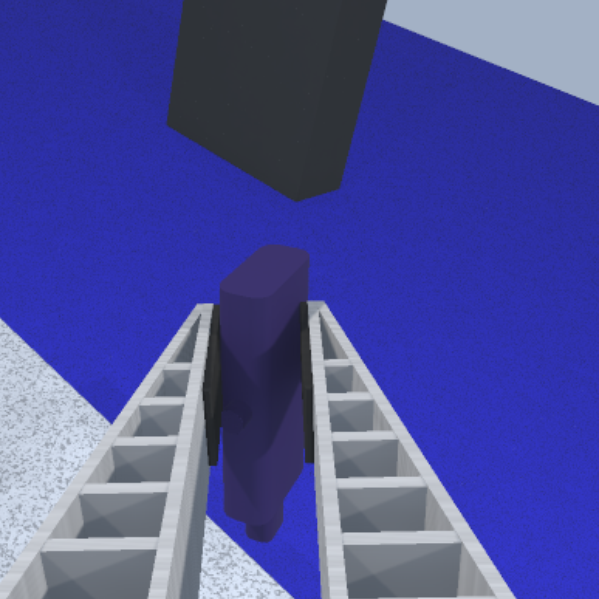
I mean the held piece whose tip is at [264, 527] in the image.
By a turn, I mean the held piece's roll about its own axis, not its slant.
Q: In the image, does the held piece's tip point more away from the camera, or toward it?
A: Away
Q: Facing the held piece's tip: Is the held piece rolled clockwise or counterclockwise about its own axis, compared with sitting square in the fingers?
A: Counterclockwise
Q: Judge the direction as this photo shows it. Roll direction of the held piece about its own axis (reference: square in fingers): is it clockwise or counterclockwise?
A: Clockwise
